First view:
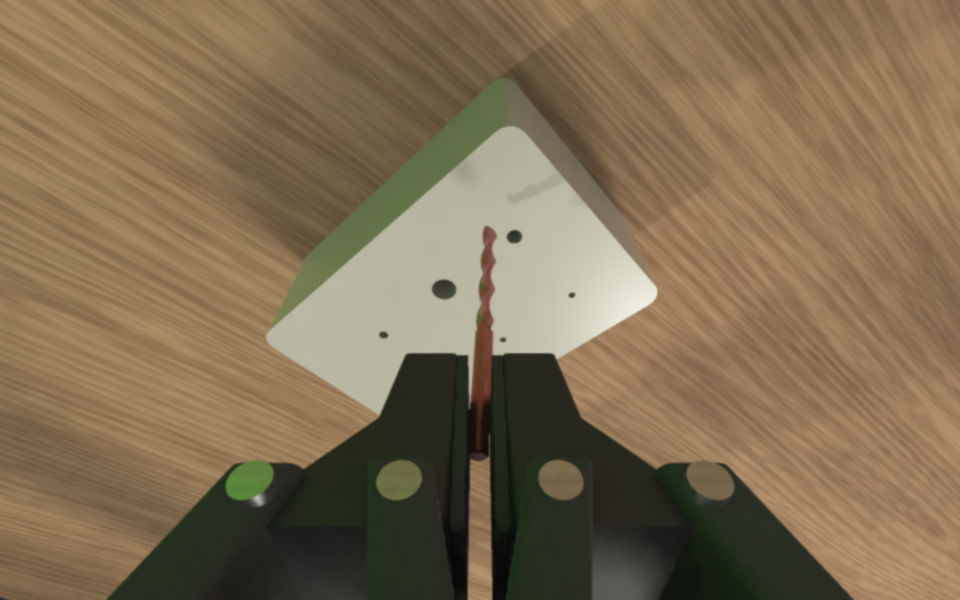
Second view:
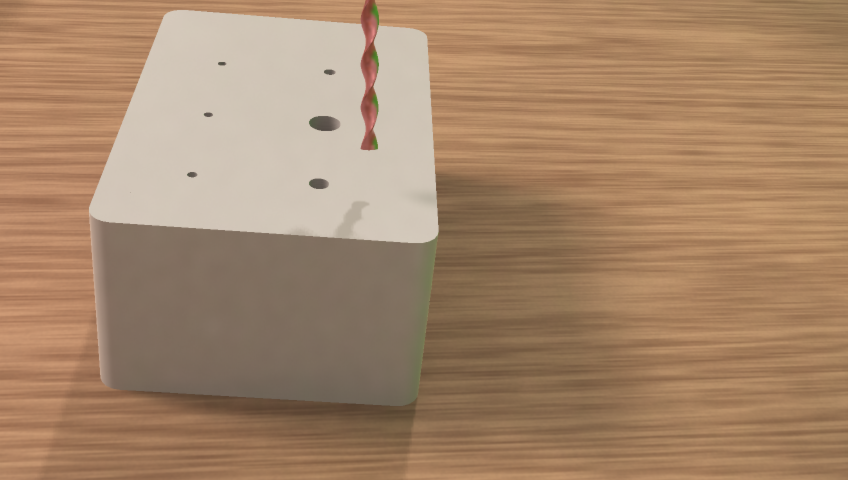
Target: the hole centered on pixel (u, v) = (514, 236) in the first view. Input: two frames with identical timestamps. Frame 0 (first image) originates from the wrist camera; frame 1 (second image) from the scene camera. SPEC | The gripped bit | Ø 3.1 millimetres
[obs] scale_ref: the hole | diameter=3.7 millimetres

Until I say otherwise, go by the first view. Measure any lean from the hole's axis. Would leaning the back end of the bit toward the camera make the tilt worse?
No

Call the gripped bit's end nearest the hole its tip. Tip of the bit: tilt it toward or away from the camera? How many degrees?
Away, 8°

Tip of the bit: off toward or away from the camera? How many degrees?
Toward, 8°

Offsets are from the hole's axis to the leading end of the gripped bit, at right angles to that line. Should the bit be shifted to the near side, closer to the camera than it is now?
No

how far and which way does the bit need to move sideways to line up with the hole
5 mm right

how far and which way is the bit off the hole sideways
5 mm left

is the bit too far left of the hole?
yes

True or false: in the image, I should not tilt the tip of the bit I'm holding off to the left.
False
